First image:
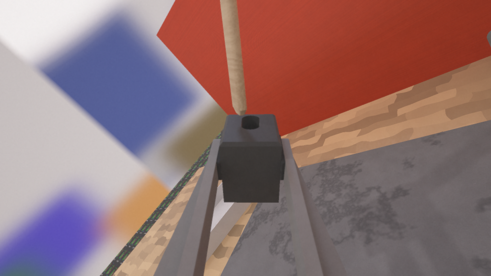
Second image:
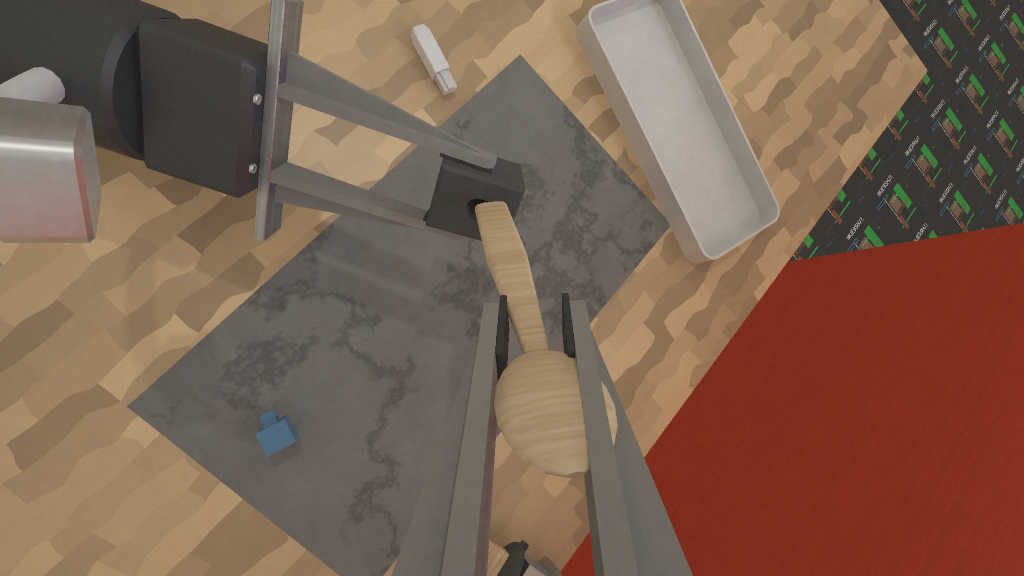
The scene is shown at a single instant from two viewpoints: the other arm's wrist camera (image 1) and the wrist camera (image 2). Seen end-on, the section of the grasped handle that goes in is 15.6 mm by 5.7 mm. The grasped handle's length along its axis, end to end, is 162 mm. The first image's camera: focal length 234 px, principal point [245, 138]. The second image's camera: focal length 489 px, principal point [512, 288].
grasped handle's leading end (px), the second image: [490, 205]
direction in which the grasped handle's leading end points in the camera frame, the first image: [0.09, 0.91, 0.39]
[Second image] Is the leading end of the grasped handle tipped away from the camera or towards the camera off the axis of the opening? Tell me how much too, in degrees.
away, 3 degrees
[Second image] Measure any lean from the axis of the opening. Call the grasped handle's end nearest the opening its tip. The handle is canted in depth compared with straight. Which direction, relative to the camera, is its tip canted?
Away from the camera
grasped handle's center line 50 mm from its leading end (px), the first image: [230, 24]
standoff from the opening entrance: 6.0 mm
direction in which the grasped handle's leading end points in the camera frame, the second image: [-0.14, -0.48, 0.87]
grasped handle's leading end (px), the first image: [240, 113]
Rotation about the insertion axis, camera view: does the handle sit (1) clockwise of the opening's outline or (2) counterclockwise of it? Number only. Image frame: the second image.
2
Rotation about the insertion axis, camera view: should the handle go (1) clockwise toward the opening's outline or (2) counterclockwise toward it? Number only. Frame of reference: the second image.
1
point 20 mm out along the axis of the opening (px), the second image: [486, 229]
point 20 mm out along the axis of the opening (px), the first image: [250, 91]
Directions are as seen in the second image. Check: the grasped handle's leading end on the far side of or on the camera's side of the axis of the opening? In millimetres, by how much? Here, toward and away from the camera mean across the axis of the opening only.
camera's side, 6.1 mm
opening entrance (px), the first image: [250, 122]
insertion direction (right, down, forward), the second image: [-0.05, -0.52, 0.85]
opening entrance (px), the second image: [486, 212]
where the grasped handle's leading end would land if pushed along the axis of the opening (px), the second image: [490, 200]
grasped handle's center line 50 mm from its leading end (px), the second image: [503, 247]
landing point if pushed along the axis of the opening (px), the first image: [240, 122]
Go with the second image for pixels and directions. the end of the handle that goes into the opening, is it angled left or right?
left
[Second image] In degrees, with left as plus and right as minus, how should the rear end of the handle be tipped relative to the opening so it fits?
+6°
